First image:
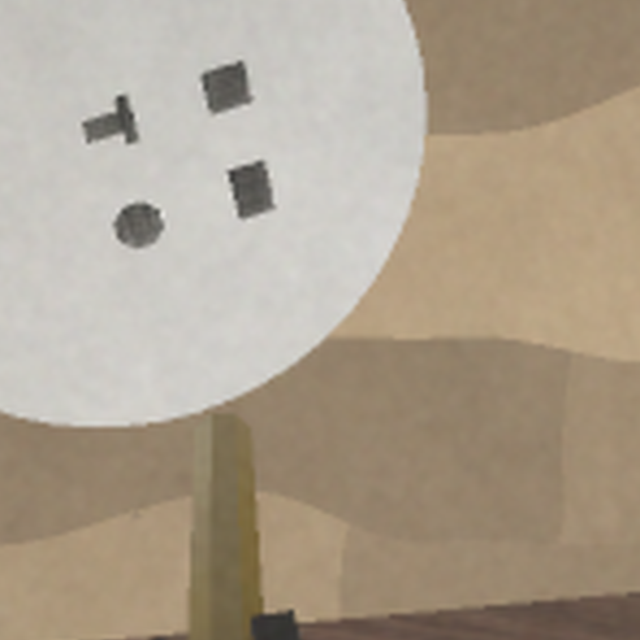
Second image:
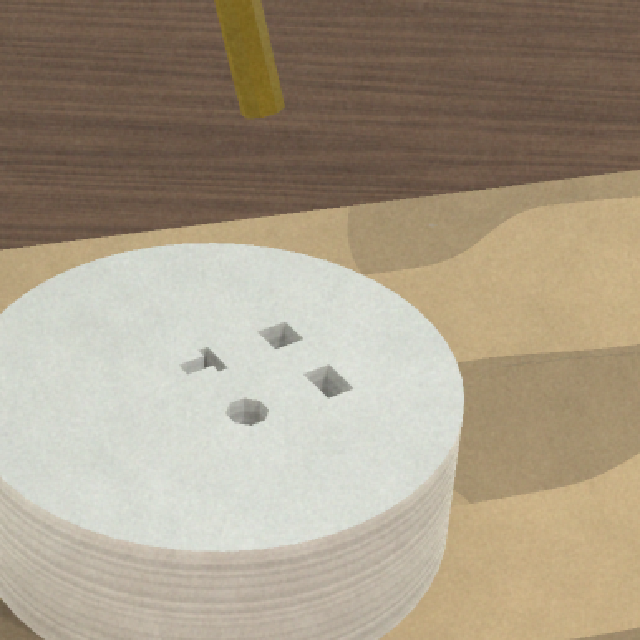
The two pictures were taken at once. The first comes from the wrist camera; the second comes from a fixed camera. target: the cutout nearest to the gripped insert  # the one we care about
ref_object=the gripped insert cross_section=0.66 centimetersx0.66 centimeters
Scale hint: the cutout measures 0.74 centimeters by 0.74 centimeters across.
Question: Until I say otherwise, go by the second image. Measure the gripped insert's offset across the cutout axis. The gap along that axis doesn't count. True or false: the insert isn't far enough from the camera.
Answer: False
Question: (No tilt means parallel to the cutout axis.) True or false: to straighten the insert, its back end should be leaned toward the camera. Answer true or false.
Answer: true
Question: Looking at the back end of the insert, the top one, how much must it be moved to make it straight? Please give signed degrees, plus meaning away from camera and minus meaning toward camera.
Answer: -10°
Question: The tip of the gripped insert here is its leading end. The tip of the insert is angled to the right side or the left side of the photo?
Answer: It is angled to the right side.
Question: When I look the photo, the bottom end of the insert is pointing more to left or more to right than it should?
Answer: right
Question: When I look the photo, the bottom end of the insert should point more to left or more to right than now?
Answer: left
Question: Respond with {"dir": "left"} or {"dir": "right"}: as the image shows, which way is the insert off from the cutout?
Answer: {"dir": "right"}
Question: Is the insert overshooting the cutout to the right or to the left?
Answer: right
